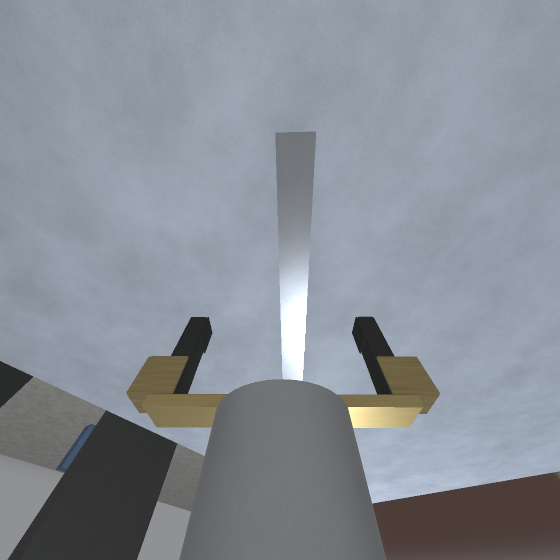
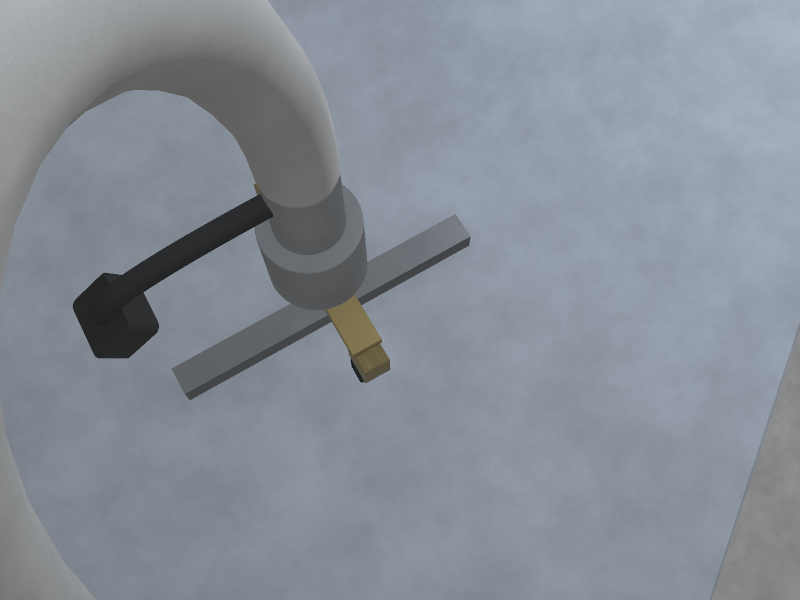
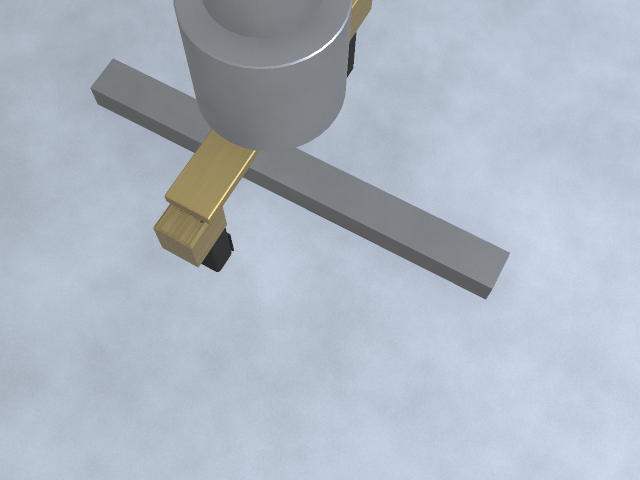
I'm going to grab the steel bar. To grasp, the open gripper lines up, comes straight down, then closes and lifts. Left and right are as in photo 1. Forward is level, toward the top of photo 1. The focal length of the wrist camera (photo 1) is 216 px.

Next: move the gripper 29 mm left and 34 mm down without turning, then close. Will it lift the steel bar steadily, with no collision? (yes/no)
yes

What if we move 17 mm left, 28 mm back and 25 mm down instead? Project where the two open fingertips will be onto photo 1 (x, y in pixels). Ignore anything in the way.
[205, 327] and [321, 327]

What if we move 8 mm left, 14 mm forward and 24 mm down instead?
[205, 290] and [337, 290]
